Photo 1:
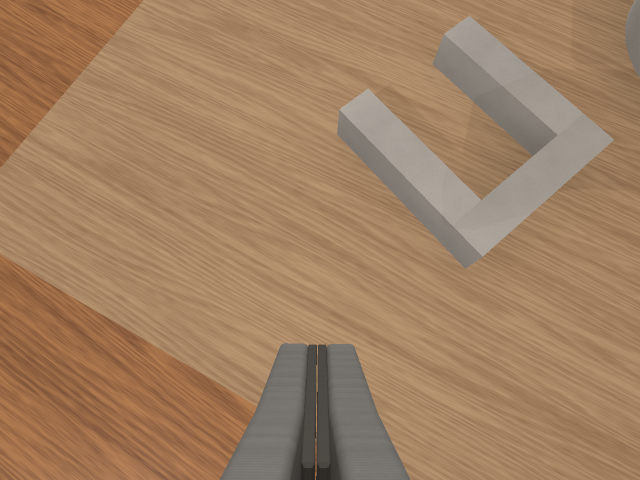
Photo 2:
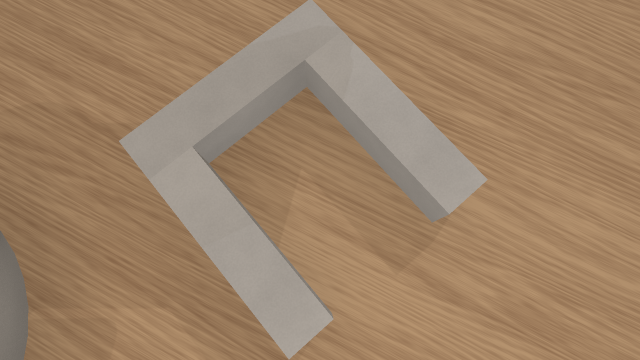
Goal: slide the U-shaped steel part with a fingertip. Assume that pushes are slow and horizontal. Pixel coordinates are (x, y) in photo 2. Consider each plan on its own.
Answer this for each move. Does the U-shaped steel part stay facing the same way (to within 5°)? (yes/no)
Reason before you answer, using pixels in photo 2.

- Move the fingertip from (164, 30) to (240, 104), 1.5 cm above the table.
Center of mass: (288, 152)
Looking along the push, its line passes 0.1 cm left of the center of mass.
That leaves almost no lever to turn it.
Answer: yes

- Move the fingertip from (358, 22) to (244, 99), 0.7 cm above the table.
Center of mass: (288, 152)
Looking along the push, its line passes 3.7 cm right of the center of mass.
Pushing on the right turns it counterclockwise.
Answer: no

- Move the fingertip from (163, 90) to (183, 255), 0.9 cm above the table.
Center of mass: (288, 152)
Looking along the push, its line passes 5.4 cm right of the center of mass.
Pushing on the right turns it counterclockwise.
Answer: no
